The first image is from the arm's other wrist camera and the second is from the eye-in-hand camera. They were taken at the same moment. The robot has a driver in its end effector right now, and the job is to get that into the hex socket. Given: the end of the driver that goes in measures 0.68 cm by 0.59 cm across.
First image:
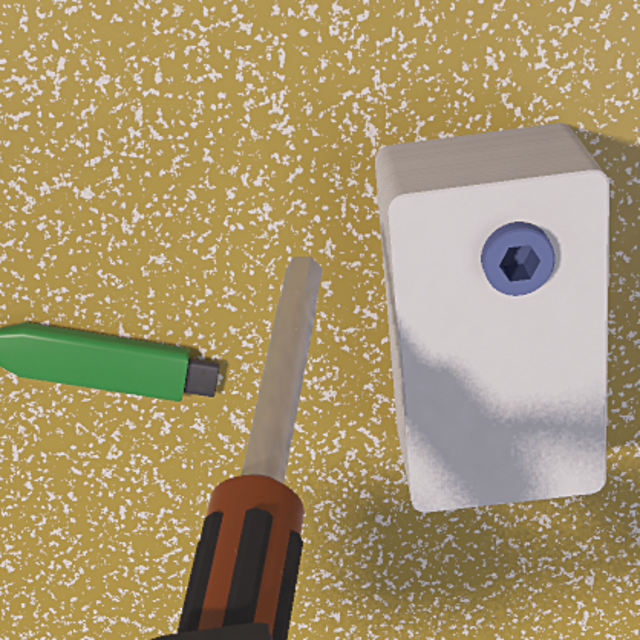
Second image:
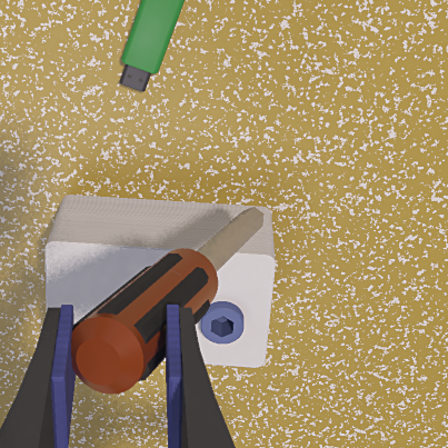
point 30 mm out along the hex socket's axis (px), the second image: (221, 387)

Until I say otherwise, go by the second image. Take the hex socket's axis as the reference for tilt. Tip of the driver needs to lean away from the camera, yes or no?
No

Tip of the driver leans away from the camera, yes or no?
Yes
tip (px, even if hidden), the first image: (304, 268)
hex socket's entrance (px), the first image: (519, 263)

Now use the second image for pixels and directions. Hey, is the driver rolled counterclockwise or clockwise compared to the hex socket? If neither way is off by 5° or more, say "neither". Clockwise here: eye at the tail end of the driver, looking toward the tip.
neither
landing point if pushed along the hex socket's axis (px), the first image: (303, 259)
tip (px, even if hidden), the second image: (253, 217)
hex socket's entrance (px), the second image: (222, 326)
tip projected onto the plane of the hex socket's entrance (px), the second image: (253, 210)
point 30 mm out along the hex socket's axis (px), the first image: (550, 327)
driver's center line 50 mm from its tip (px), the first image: (264, 469)
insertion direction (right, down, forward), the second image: [0.08, -0.46, 0.89]
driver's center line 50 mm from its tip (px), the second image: (197, 269)

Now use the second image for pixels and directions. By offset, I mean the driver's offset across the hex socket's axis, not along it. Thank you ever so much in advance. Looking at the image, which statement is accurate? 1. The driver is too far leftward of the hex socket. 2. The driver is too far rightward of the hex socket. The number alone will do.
2

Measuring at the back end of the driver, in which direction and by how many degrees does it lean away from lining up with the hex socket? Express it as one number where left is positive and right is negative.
+16°

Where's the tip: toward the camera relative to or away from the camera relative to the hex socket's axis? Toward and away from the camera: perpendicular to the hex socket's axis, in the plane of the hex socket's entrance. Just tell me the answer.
toward

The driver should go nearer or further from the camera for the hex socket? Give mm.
Further, 38.7 mm.
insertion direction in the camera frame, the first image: [0.00, -0.54, 0.84]
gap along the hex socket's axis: 4.6 mm
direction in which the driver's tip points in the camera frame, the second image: [0.36, -0.24, 0.90]
